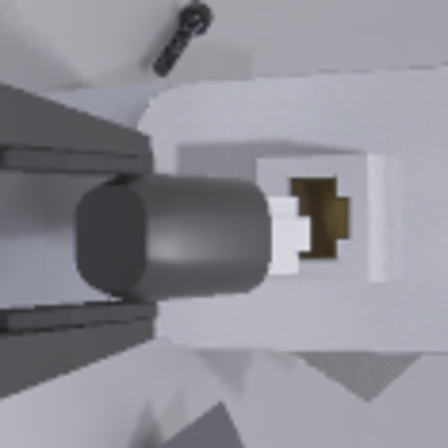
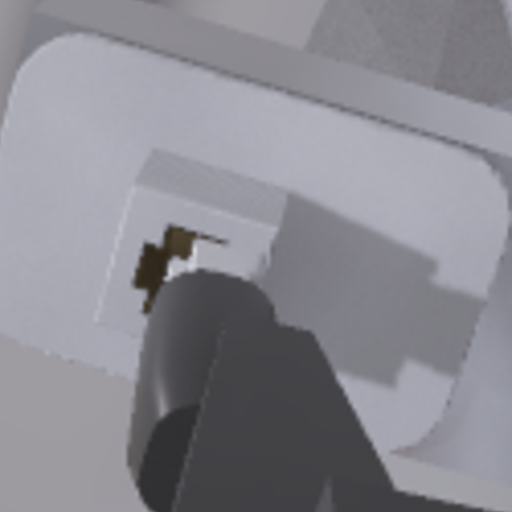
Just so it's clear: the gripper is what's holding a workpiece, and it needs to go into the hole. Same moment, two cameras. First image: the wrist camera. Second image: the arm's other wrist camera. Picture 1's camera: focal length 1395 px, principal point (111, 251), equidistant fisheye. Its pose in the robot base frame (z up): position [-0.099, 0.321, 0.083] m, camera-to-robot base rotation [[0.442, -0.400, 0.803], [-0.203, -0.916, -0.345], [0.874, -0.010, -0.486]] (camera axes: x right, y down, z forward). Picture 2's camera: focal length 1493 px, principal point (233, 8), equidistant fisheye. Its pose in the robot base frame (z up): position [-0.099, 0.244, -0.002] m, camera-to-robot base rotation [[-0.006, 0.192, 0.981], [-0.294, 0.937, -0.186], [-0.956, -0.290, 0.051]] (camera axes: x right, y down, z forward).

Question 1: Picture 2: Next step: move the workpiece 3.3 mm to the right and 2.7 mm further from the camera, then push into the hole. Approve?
Not yet. That move goes the wrong way. Tilt the workpiece's rear end 6° to the left, pivoting on its tip. Move the workpiece 3.3 mm to the left and 2.7 mm further from the camera. Then guide it straight in.
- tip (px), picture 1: (279, 235)
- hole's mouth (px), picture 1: (313, 219)
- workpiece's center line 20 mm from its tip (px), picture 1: (213, 236)
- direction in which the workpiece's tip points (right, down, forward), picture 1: [0.58, -0.02, 0.81]
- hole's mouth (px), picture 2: (184, 278)
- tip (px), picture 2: (209, 285)
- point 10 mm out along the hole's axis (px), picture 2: (173, 307)
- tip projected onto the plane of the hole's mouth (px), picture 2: (215, 269)
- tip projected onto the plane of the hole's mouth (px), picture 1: (293, 235)

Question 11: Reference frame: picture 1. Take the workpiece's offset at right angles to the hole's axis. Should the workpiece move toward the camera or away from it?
toward

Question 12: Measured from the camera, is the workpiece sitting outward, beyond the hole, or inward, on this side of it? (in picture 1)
Outward
